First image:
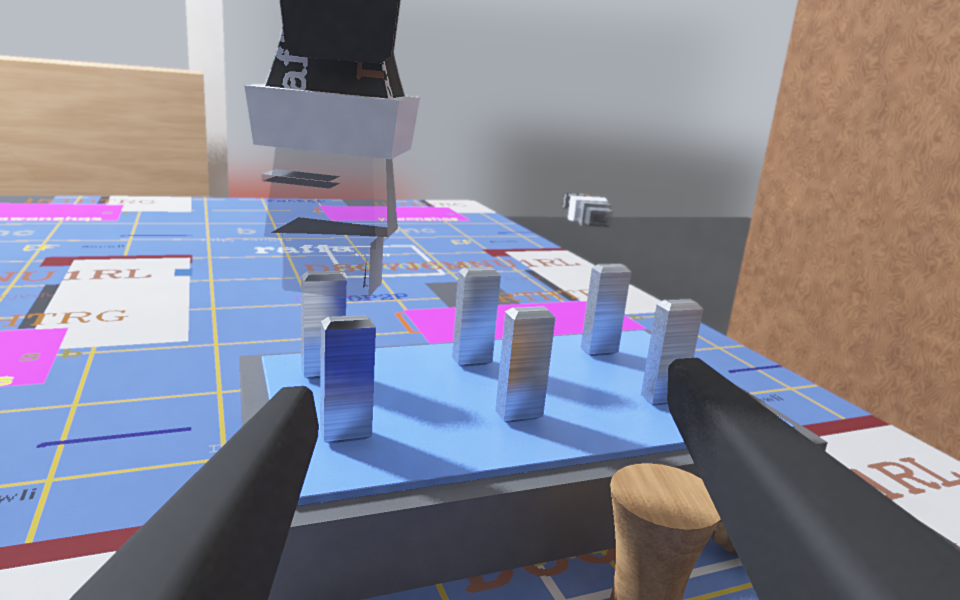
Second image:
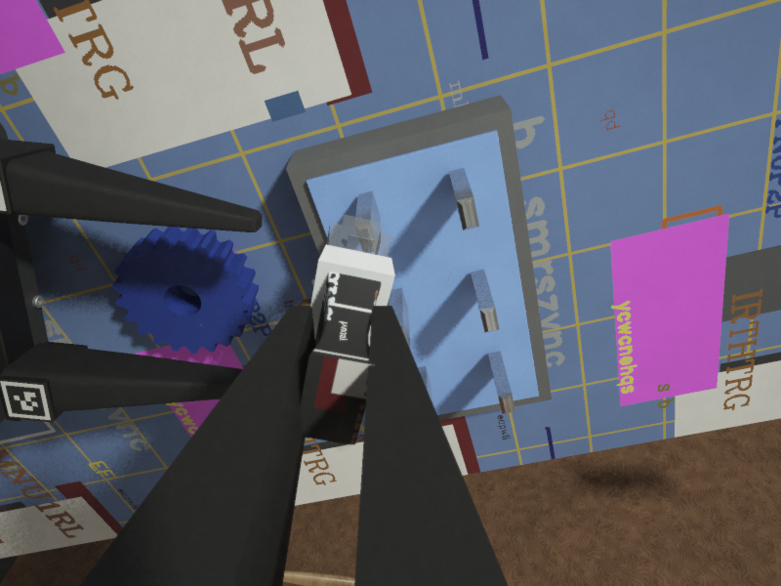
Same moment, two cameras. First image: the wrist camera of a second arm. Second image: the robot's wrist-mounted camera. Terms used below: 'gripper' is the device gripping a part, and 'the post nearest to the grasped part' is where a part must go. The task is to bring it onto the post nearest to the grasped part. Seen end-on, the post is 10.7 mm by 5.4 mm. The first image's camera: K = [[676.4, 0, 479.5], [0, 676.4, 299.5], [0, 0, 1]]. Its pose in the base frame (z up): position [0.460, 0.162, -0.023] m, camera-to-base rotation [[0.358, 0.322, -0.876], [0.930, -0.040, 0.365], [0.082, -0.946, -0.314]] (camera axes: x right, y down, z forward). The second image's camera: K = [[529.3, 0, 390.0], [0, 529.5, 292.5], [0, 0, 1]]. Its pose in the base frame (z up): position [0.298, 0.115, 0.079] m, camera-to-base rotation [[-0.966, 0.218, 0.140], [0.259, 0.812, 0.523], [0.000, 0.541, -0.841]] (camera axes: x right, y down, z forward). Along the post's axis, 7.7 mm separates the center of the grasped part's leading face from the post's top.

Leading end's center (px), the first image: (333, 286)
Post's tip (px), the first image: (348, 318)
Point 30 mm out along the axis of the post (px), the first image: (351, 175)
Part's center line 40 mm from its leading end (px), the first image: (337, 81)
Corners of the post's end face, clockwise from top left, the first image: (328, 316), (365, 315), (368, 319), (330, 321)
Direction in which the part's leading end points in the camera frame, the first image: [-0.09, 0.94, 0.33]
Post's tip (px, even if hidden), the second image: (366, 240)
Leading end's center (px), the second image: (357, 242)
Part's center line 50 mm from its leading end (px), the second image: (342, 344)
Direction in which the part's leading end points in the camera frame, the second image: [0.02, -0.55, 0.84]
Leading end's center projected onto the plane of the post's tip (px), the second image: (358, 231)
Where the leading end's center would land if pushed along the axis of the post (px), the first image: (333, 321)
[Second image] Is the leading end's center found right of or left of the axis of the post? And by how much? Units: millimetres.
Left, 2.9 mm
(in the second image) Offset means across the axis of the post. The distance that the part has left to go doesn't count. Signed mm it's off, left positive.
2.9 mm
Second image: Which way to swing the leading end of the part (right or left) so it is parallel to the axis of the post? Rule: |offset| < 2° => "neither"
neither
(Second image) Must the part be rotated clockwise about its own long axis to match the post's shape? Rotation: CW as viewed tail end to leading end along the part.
No
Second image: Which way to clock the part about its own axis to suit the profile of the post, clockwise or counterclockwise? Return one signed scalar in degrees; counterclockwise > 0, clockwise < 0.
+27.6
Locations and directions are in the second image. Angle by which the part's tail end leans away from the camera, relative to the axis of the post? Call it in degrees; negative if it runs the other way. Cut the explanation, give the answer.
+0.4
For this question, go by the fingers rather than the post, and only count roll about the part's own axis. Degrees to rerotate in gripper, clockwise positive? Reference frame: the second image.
-12.6°
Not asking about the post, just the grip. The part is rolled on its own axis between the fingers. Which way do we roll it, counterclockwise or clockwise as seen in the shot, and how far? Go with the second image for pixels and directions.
Counterclockwise, 12.6°
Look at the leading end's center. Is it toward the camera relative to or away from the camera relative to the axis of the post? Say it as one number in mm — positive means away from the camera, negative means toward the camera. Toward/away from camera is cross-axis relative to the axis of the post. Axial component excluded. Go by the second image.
-2.6
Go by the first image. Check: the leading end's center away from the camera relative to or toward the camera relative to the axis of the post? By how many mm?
Toward, 2.3 mm
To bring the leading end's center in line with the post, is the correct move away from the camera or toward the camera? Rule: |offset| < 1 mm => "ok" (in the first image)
Away
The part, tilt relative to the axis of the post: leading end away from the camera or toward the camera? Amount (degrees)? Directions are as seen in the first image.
Away, 0.9°
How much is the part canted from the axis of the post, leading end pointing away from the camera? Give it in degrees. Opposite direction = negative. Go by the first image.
+0.9
